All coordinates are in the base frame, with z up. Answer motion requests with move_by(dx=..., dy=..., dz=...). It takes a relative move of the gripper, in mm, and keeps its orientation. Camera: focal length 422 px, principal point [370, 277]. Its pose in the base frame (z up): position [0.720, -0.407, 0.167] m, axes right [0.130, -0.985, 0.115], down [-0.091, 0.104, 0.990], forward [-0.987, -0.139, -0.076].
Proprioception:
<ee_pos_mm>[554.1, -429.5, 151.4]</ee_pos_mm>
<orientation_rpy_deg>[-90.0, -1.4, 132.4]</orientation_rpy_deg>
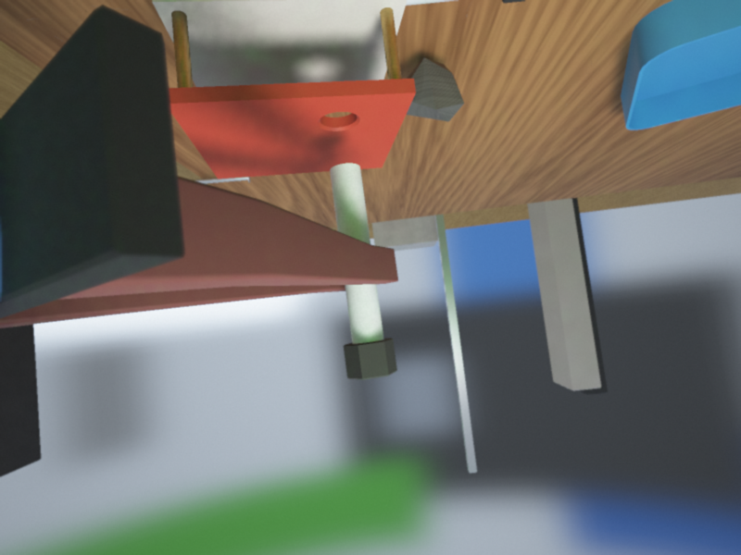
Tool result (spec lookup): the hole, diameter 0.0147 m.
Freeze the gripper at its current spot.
move_by(dx=0.0, dy=0.0, dz=0.0)
